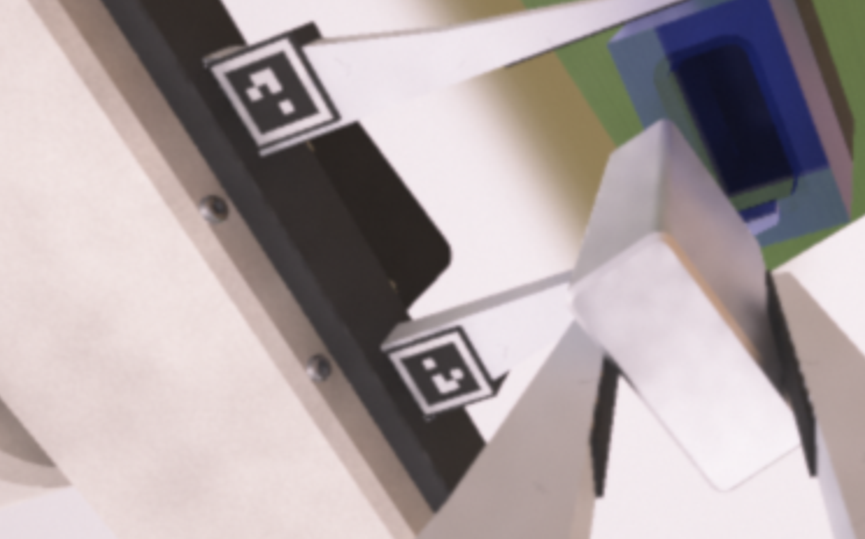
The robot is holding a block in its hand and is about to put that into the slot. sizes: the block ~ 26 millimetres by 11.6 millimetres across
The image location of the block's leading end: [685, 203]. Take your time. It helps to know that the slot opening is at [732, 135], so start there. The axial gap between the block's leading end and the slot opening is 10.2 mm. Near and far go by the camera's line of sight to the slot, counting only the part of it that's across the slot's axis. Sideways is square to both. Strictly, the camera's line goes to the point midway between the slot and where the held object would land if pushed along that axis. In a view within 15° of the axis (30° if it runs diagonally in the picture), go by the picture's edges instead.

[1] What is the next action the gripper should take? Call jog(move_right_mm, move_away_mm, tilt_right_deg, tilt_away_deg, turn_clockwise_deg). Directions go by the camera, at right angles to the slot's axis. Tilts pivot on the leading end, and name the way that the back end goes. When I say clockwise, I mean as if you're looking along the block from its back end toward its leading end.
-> jog(2.7, -9.3, -7, 13, 13)
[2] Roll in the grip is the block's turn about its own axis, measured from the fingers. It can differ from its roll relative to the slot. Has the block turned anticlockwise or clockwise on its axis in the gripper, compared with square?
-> anticlockwise
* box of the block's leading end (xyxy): [611, 120, 756, 281]
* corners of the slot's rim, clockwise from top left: [660, 69], [739, 42], [800, 198], [725, 220]
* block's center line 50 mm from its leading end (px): [691, 334]
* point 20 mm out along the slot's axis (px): [713, 185]
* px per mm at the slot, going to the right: 6.2
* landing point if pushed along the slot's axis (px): [696, 177]
